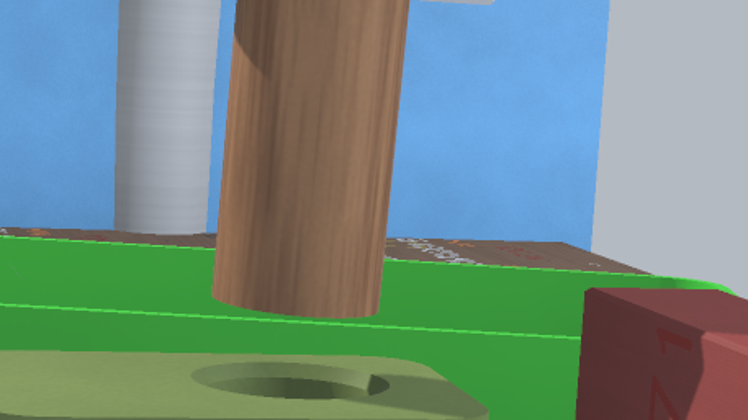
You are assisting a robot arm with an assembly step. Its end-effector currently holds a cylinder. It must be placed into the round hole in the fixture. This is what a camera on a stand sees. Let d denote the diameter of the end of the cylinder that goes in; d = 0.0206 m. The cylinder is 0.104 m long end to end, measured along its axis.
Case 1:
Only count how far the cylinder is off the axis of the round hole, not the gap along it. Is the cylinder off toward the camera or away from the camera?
away from the camera
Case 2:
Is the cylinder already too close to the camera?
No
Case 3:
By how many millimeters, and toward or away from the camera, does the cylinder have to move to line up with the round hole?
3 mm toward the camera.
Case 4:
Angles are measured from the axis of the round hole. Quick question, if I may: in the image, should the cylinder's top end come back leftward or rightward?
It should come back 2° leftward.
